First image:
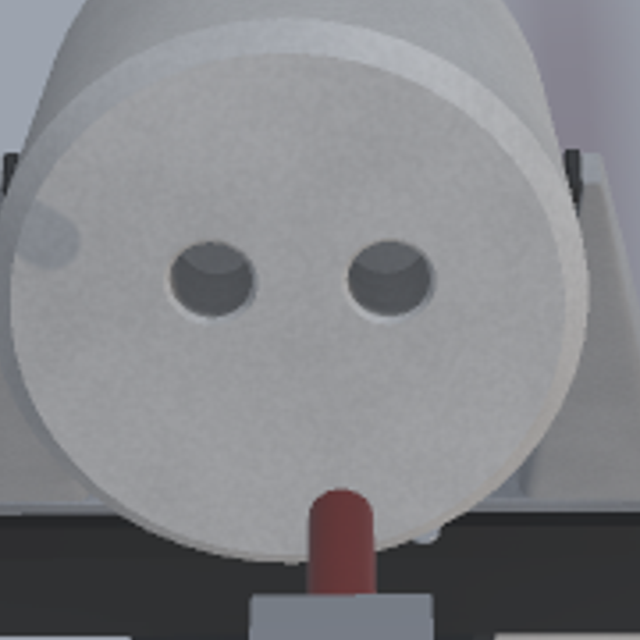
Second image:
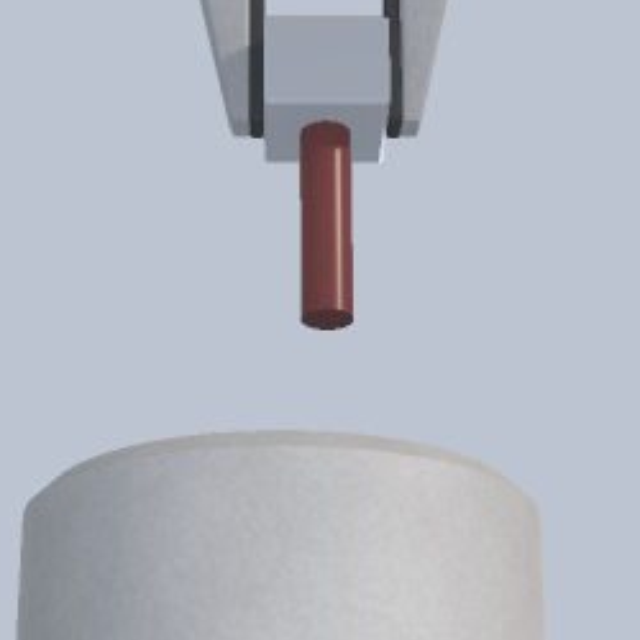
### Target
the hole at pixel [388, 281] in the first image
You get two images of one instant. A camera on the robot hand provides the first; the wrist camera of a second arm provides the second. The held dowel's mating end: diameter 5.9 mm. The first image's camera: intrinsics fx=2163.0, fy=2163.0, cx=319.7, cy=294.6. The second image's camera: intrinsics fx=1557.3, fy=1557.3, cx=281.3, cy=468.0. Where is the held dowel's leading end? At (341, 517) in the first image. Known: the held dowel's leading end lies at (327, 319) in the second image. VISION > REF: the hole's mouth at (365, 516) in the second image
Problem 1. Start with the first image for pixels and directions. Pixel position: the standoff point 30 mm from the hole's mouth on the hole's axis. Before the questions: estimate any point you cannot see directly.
(397, 434)
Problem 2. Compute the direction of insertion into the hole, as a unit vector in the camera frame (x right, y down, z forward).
[0.01, -0.42, 0.91]
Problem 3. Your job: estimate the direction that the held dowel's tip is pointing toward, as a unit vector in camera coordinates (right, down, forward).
[0.01, -0.42, 0.91]
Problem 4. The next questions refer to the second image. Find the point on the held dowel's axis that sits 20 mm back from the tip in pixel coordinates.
(325, 157)
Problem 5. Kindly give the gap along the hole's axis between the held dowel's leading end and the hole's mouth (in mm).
18.2
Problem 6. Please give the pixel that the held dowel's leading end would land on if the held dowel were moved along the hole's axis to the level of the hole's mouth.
(328, 477)
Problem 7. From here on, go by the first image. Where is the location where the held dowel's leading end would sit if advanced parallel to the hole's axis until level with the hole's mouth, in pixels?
(340, 420)
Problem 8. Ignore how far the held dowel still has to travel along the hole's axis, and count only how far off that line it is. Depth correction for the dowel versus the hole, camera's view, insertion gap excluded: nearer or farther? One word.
nearer
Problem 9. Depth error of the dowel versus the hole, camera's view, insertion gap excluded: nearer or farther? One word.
farther
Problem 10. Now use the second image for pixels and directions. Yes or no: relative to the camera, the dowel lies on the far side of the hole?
No
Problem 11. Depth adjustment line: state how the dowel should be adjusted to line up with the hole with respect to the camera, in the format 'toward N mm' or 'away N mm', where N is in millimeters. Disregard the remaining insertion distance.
away 15.0 mm
